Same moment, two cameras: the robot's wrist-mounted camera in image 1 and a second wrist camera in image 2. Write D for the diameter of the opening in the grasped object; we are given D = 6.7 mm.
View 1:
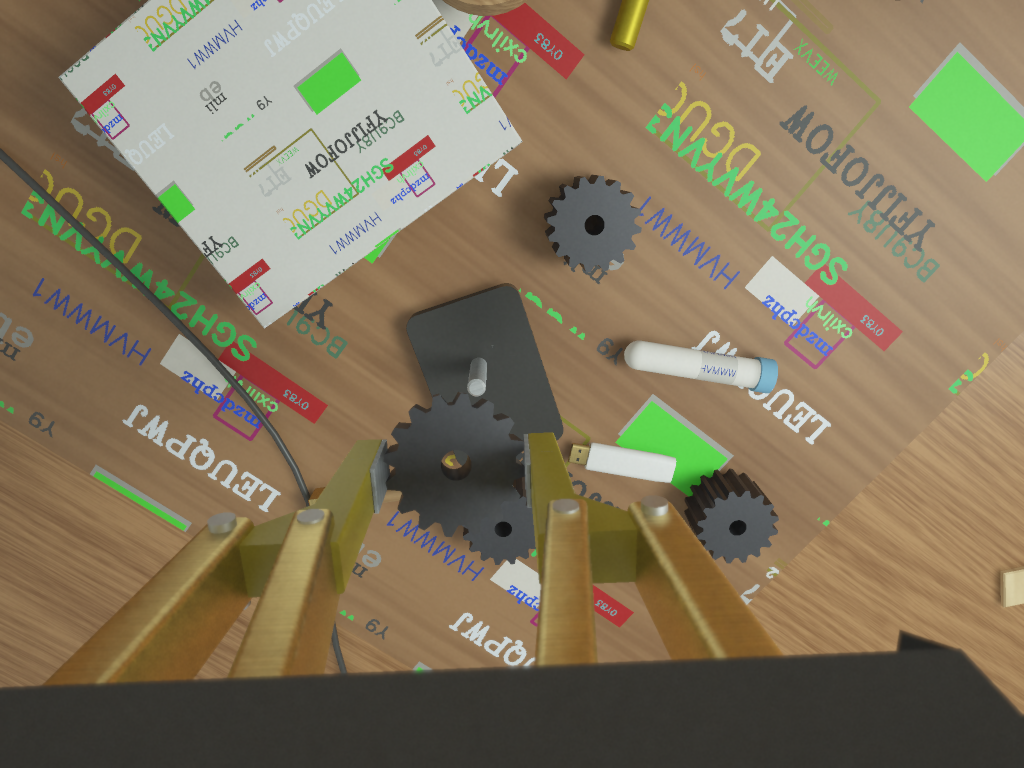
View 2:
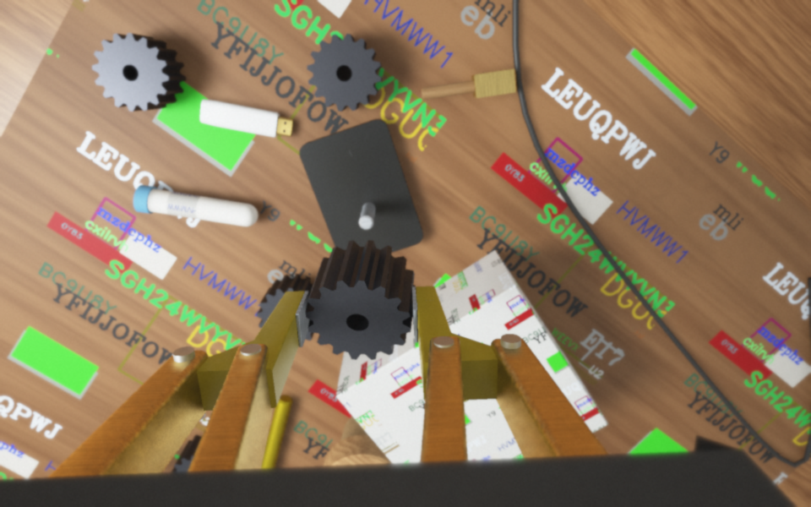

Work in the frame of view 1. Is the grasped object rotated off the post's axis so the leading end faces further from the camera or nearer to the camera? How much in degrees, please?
further, 17.9 degrees

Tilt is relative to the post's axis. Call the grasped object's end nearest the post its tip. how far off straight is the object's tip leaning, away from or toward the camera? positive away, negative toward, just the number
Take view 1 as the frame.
+17.9°

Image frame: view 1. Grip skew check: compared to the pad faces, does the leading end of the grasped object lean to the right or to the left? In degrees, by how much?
left, 6.1 degrees

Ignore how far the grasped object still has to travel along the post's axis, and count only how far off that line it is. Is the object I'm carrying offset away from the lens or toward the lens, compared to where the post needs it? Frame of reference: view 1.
It's offset toward the lens.

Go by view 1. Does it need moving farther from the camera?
Yes.
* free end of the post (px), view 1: (476,388)
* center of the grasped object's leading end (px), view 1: (454,455)
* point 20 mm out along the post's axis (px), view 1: (474,409)
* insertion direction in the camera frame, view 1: [-0.01, -0.31, 0.95]
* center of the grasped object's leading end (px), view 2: (366,280)
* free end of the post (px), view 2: (366,223)
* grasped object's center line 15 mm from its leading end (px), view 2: (359,311)
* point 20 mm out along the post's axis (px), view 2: (363,236)
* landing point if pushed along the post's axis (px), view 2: (374,229)
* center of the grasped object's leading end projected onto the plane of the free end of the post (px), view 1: (465,380)

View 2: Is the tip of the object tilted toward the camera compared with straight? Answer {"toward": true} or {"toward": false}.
{"toward": true}

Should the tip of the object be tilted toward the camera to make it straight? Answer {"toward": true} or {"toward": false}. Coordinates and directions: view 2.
{"toward": false}
